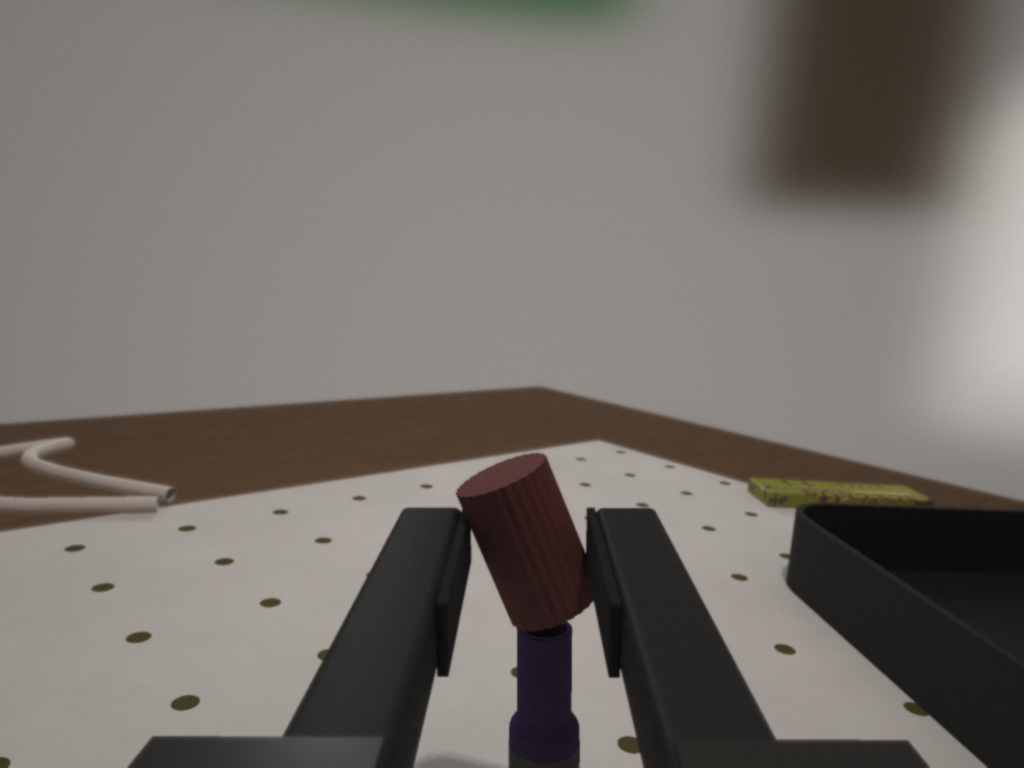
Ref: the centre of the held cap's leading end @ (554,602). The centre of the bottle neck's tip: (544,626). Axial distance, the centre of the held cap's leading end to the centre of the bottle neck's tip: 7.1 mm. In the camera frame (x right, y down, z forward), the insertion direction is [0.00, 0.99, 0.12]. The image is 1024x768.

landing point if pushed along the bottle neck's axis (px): (554,638)
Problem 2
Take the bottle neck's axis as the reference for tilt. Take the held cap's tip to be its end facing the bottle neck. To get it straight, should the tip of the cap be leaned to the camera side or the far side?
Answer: Lean it 3° to the camera side.
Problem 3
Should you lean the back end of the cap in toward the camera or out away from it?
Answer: away
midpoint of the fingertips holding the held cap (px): (528,534)
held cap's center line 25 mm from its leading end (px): (505,483)
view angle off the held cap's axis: 65°
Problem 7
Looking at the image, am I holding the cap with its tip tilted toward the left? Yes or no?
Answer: No
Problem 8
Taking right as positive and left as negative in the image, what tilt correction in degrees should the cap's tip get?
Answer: -22°
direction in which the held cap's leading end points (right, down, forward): [0.37, 0.92, 0.14]
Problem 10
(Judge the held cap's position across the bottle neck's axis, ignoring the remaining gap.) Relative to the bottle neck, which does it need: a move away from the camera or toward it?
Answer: away
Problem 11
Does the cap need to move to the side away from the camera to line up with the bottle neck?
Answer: Yes
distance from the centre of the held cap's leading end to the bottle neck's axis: 5.1 mm
